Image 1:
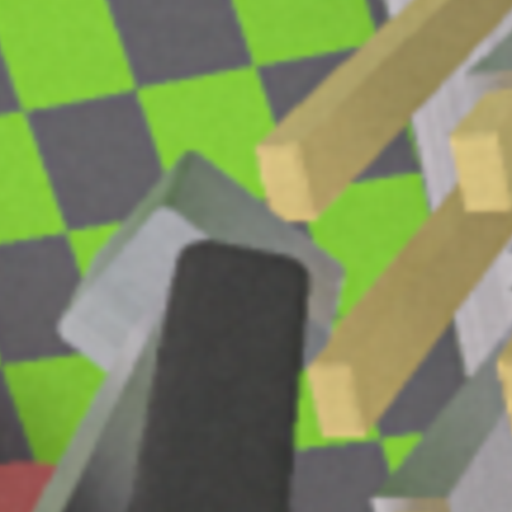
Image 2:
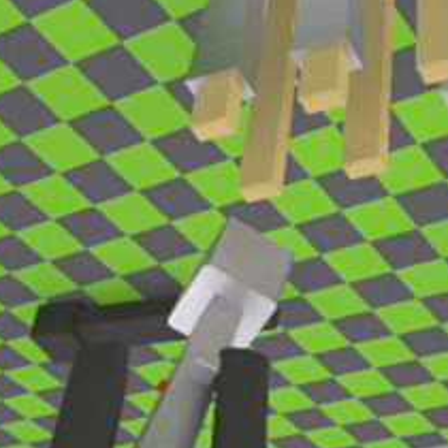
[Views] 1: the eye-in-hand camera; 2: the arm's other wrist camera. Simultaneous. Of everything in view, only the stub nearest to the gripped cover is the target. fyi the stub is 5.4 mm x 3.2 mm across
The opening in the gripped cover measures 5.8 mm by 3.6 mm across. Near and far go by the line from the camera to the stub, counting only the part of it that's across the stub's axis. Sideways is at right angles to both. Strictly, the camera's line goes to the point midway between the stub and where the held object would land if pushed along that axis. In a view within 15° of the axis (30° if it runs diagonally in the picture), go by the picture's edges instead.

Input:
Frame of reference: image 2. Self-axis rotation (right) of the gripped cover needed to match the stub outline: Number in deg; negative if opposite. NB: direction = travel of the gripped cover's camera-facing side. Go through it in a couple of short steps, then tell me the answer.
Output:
Across its leading end, its midline runs from [210, 244] to [276, 282]
Matched to the stub, that would run from [227, 232] to [258, 292]
So it's rolled about 39° left
=> 39
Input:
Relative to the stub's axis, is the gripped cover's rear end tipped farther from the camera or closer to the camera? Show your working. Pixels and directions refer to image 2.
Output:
If it were straight, the gripped cover would be seen about 56° from end-on
It's seen about 42° from end-on
Its rear end leans 56 - 42 = 14° closer to the camera, so its leading end points farther from the camera
=> closer
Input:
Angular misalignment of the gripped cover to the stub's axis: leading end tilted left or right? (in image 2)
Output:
right
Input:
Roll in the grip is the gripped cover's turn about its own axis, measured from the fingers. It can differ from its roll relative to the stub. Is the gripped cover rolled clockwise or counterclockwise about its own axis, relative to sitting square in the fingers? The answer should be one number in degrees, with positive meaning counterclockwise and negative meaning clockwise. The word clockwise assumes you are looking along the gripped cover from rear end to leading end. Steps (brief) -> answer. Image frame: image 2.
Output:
Across its leading end, its midline runs from [210, 244] to [276, 282]
Square in the fingers, that would run from [206, 256] to [280, 270]
So it's rolled about 25° clockwise
=> -25
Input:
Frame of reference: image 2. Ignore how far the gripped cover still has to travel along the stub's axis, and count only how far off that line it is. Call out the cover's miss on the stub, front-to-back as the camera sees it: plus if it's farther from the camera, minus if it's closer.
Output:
-1.0 mm
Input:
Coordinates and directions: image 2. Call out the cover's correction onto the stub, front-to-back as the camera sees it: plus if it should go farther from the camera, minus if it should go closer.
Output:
+1.0 mm
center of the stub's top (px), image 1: [283, 185]
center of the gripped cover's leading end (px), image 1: [219, 266]
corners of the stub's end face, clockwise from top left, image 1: [252, 148], [296, 145], [314, 222], [270, 224]
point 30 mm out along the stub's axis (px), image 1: [63, 405]
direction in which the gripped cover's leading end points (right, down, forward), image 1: [0.05, -0.22, 0.98]
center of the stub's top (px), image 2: [258, 193]
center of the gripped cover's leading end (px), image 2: [243, 263]
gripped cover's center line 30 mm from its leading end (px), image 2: [167, 436]
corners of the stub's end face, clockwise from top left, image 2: [236, 191], [271, 183], [281, 196], [246, 204]
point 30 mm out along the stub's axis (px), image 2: [231, 387]
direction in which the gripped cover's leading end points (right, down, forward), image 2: [0.25, -0.52, 0.82]
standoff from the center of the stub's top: 12.6 mm
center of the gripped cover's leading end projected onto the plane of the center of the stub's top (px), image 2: [254, 188]
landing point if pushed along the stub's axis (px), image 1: [300, 183]
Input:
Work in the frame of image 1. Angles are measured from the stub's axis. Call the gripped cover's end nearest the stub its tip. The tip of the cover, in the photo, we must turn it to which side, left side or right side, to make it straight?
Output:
right
